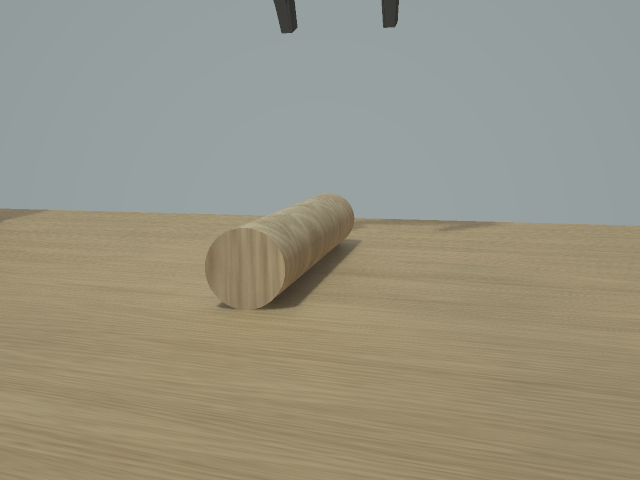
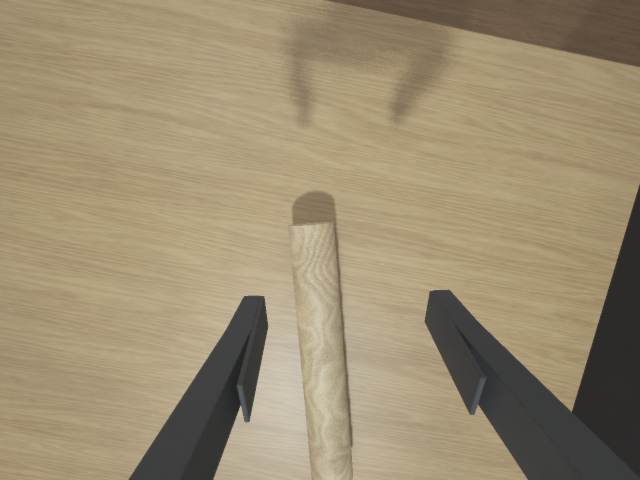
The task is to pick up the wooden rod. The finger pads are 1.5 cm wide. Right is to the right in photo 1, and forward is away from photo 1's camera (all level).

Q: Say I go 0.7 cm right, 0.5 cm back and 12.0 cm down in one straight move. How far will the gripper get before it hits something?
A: About 11.2 cm
